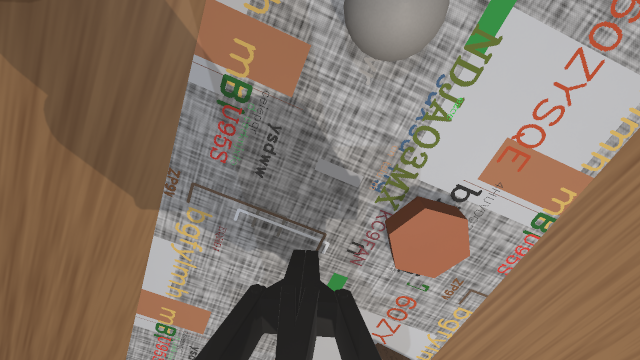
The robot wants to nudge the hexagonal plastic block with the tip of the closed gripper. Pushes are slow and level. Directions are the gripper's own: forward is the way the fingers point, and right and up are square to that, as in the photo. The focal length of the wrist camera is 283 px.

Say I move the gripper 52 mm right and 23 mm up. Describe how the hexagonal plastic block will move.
It slides, and turns clockwise by about 15° (seen from above).

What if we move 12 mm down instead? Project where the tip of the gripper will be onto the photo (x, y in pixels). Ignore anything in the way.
(305, 281)
